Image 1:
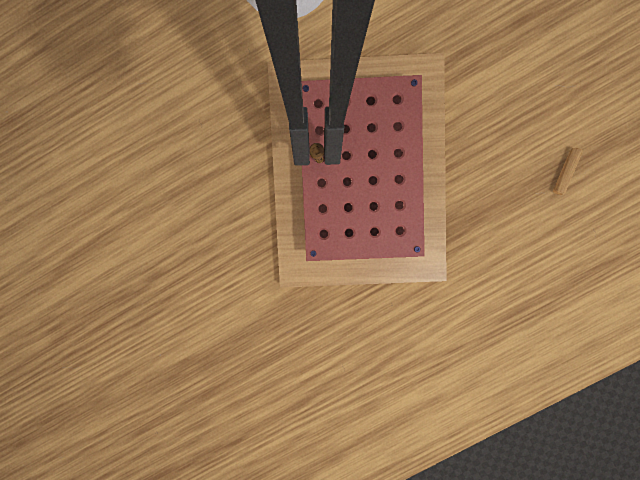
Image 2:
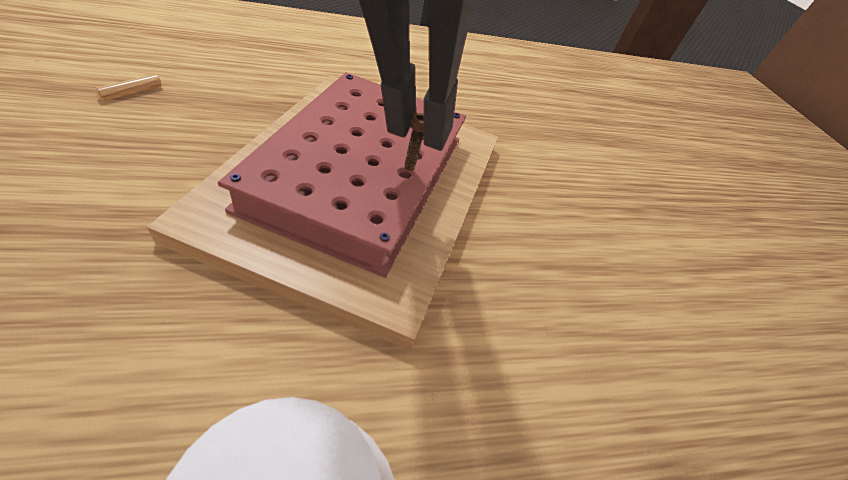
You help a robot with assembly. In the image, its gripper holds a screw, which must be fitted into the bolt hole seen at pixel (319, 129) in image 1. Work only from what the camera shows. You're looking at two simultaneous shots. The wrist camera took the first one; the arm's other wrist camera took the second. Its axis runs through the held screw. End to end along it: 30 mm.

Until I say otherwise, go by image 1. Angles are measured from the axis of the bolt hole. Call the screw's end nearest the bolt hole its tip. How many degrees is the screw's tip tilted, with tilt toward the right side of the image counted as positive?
2°
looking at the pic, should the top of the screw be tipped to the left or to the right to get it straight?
right
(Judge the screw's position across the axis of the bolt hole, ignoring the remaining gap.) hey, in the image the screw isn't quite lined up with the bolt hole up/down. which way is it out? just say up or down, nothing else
down
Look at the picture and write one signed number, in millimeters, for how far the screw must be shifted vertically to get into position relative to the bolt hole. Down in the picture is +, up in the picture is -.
-20.5 mm
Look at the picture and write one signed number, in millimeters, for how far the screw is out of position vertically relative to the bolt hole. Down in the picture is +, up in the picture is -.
+20.5 mm
